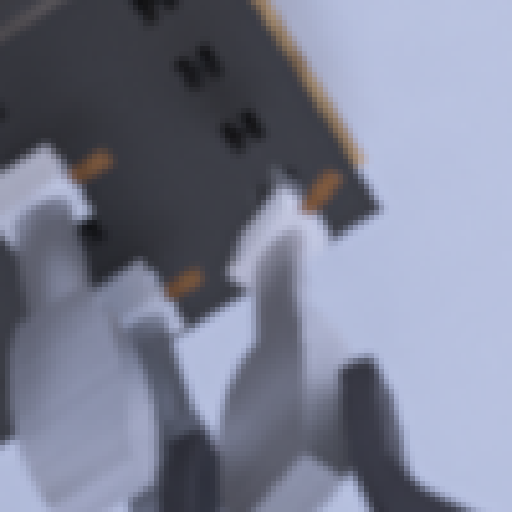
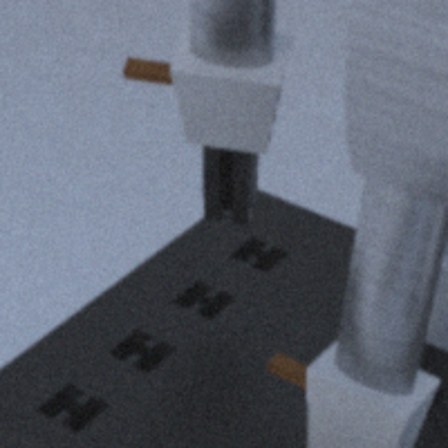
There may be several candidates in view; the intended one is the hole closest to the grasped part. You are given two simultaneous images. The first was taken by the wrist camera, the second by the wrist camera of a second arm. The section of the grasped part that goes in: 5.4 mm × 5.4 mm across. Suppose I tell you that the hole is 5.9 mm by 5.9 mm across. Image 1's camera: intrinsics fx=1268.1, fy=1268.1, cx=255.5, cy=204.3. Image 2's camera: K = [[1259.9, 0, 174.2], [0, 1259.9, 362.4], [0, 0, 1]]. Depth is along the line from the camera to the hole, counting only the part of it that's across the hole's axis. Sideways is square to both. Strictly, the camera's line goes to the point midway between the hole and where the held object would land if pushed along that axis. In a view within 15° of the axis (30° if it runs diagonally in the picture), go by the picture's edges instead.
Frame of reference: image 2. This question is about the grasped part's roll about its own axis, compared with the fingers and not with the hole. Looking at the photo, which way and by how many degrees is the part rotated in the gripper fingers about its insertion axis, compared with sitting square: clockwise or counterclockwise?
counterclockwise, 27°
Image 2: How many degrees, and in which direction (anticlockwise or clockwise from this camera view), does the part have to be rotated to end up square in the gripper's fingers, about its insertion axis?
27°, clockwise
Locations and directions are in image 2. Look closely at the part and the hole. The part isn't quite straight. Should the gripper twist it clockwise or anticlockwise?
clockwise
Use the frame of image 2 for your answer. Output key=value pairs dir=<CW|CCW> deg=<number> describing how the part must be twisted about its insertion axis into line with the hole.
dir=CW deg=23
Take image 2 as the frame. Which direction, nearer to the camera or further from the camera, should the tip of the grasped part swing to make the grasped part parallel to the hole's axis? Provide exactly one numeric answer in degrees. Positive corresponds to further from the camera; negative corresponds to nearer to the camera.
-18
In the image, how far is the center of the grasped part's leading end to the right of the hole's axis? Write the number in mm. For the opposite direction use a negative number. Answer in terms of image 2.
2.2
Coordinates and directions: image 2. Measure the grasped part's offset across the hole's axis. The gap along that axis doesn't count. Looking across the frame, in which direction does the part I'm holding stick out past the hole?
To the right.
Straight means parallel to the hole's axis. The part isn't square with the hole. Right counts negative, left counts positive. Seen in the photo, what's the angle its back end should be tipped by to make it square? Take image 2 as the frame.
-3°
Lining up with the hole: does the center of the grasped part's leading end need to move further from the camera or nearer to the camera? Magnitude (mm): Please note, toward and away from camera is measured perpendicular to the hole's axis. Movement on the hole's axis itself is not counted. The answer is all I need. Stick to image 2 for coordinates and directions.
nearer, 3.6 mm
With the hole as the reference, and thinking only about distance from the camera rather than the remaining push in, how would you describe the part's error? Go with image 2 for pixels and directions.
Further from the camera than the target
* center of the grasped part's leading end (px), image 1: (276, 190)
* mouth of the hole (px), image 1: (242, 131)
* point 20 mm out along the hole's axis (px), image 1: (278, 200)
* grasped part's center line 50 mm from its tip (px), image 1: (283, 349)
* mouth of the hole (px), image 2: (204, 299)
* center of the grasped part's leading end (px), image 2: (230, 206)
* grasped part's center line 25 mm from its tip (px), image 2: (231, 50)
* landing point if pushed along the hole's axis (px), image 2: (223, 284)
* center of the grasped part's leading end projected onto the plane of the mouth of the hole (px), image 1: (256, 151)
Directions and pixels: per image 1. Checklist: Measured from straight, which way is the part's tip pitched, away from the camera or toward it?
The tip is pitched 17° away from the camera.
